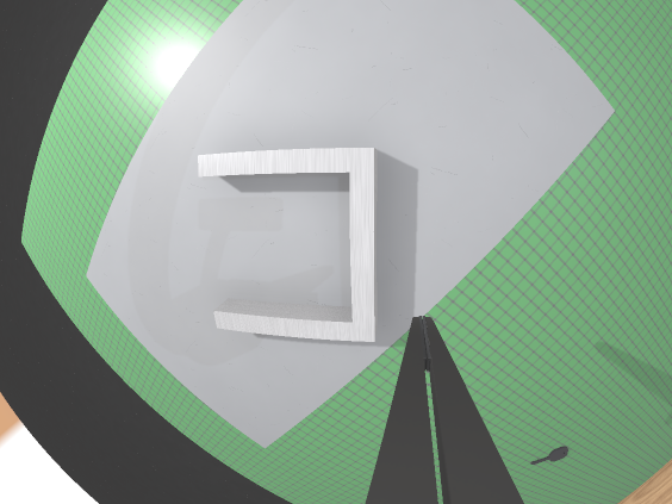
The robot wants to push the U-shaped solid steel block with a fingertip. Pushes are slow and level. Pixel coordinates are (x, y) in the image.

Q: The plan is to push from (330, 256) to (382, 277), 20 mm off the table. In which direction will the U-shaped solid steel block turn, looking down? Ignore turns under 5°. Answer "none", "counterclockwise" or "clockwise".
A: none

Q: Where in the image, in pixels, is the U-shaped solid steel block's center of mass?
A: (308, 246)
